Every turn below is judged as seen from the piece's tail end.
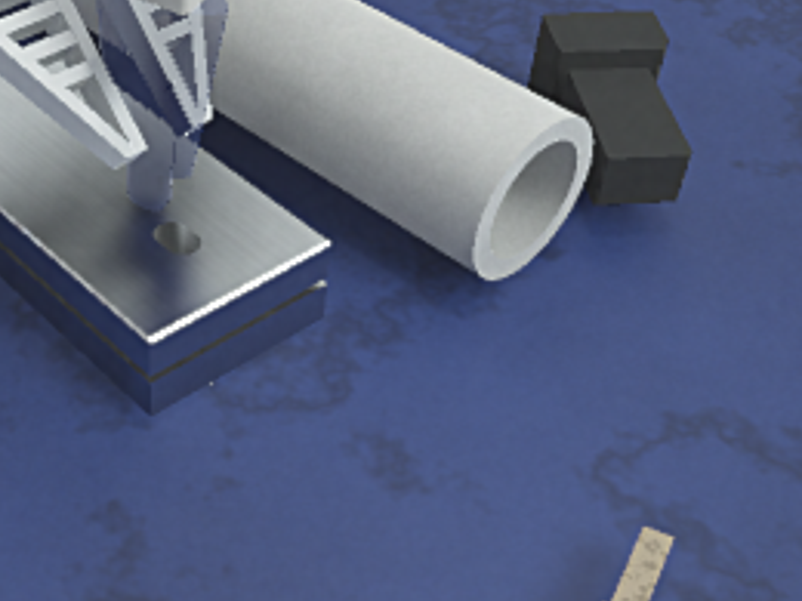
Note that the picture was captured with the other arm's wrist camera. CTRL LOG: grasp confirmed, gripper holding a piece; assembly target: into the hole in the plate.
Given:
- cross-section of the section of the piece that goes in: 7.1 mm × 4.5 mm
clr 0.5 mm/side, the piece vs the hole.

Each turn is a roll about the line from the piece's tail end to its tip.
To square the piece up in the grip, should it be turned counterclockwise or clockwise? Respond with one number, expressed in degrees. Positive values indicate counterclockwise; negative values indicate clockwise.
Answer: -23
